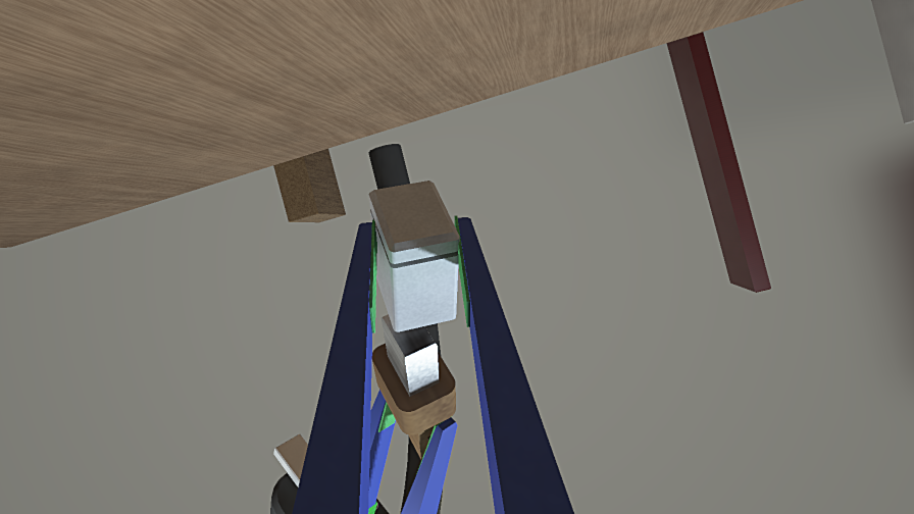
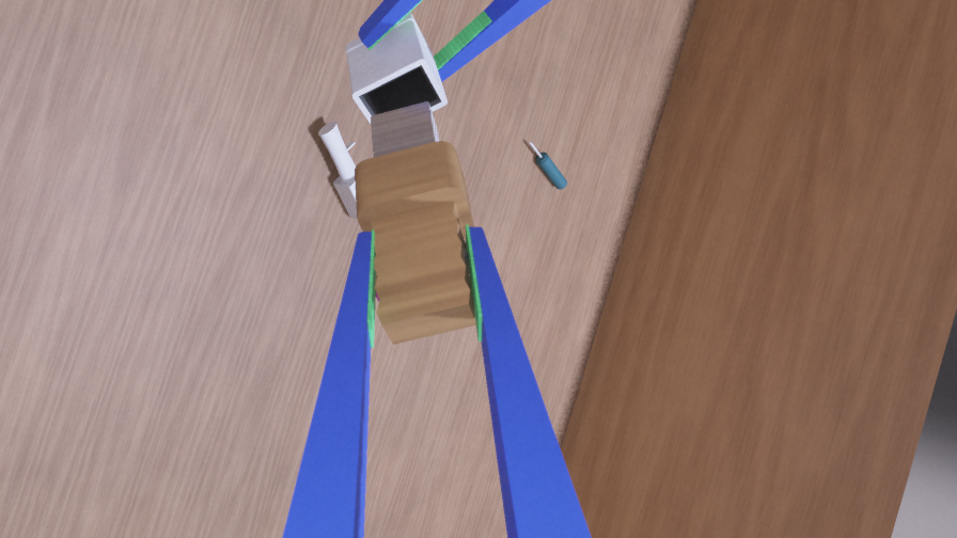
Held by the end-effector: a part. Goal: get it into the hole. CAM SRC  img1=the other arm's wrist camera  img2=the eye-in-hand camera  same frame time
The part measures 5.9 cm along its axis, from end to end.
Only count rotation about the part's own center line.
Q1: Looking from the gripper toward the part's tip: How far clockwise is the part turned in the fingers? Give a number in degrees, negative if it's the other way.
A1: -13.1

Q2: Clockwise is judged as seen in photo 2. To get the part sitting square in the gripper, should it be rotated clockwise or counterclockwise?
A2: clockwise

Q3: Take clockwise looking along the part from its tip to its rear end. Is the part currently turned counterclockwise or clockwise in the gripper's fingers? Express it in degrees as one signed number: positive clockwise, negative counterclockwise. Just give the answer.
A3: 13.1

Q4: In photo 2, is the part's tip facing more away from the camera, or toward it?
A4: away
